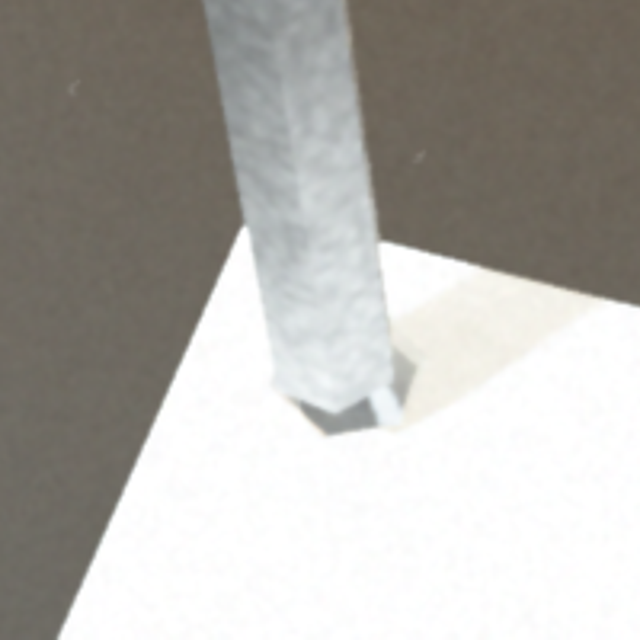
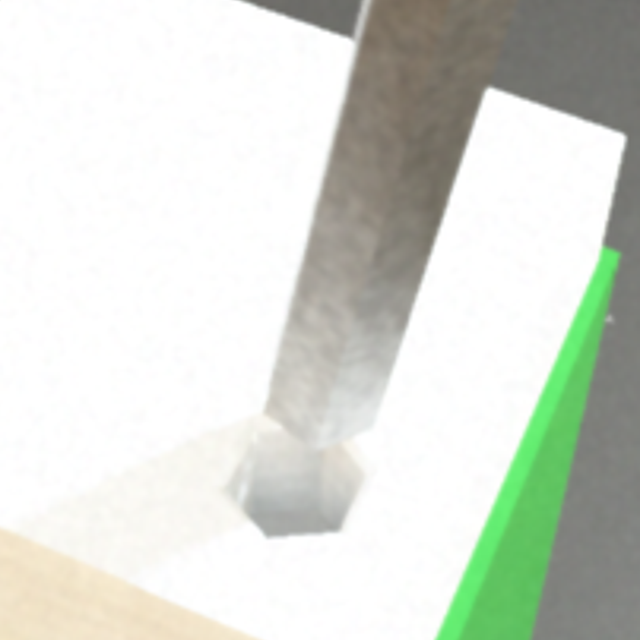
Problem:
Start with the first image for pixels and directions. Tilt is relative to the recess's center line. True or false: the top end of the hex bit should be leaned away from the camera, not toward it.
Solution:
False
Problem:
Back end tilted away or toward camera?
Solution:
away
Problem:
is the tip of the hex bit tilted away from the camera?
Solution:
no
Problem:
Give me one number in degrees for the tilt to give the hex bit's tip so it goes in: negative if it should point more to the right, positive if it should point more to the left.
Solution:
+6°
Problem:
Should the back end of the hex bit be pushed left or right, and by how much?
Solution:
Right, 6°
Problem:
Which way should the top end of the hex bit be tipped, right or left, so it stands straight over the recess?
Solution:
It should be tipped right.
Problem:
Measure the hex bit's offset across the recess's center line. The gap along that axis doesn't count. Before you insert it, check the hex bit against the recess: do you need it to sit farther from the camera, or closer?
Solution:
Farther
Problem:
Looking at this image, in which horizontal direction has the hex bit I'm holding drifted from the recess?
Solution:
To the left.
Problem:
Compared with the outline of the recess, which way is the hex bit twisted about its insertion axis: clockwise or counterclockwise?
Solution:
It's twisted counterclockwise.
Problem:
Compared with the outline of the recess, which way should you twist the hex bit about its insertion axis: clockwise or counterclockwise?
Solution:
Twist it clockwise.
